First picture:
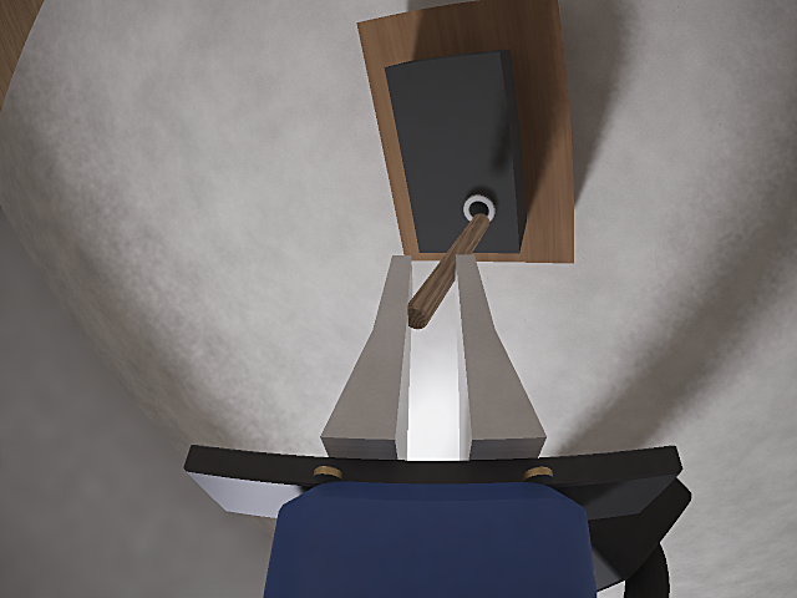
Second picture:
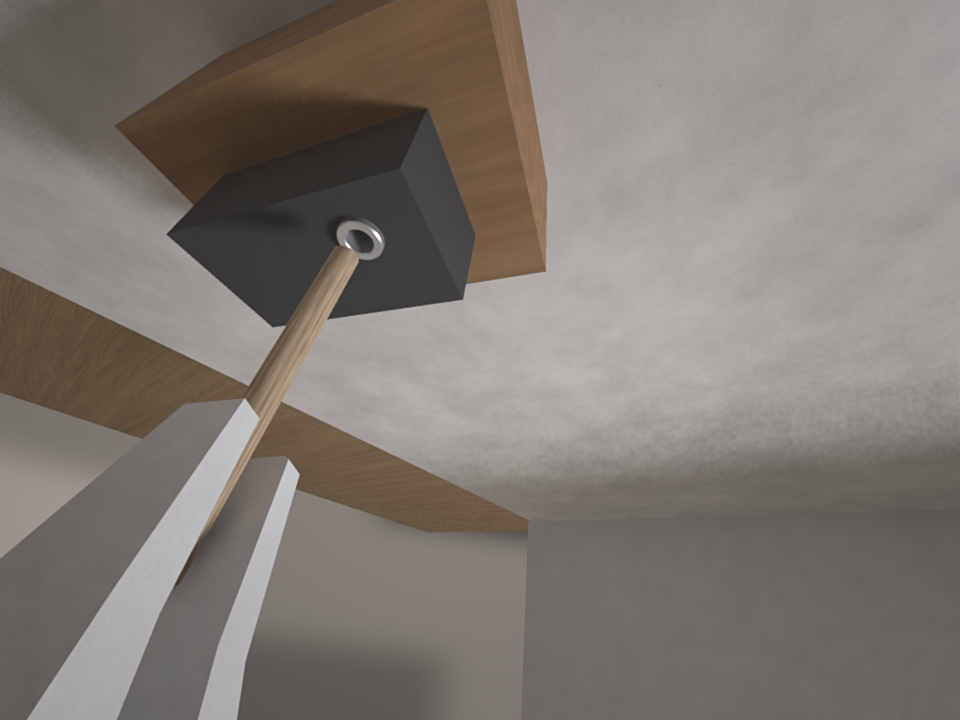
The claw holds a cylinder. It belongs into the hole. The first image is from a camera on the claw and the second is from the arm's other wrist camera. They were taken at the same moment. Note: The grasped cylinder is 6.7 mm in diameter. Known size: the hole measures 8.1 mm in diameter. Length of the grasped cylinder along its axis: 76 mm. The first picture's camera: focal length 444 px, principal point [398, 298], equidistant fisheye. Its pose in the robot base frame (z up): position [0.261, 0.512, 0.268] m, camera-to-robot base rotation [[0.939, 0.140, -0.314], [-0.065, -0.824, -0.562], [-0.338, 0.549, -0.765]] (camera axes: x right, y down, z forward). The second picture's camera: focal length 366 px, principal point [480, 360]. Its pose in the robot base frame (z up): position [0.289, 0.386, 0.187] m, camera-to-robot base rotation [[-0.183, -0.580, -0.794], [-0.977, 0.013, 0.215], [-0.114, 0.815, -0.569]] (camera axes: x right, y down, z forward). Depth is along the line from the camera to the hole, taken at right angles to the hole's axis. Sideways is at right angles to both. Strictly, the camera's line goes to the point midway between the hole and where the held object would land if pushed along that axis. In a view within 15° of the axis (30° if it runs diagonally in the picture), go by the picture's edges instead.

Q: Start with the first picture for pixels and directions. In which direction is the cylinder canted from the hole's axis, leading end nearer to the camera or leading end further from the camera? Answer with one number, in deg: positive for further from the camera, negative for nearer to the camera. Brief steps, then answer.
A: If it were straight, the cylinder would be seen about 26° from end-on
It's seen about 22° from end-on
Its rear end leans 26 - 22 = 4° nearer to the camera, so its leading end points further from the camera
Answer: 4
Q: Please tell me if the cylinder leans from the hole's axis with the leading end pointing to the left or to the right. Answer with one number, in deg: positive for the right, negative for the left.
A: 4
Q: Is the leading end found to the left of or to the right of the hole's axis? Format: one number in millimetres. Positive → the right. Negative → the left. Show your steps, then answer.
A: Leading end at [481, 221], hole at [478, 210]
Gap along the axis ≈ 8.6 mm
Pushed straight in, it lands at [485, 212]
Its miss has a component of 6.7 px to the right
Scale that way ≈ 2.49 px/mm
Offset = 6.7 / 2.49 = 2.7 mm
Answer: 2.7
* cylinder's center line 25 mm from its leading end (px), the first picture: [466, 243]
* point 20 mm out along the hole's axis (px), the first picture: [468, 231]
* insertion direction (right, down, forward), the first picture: [0.34, -0.55, 0.76]
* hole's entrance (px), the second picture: [359, 242]
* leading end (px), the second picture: [347, 254]
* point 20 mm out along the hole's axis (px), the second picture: [335, 292]
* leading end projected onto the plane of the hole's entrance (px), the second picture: [357, 234]
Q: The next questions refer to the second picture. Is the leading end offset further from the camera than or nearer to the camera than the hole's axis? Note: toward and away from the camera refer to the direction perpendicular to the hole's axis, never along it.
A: nearer
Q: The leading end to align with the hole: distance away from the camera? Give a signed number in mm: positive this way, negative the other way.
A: 2.3
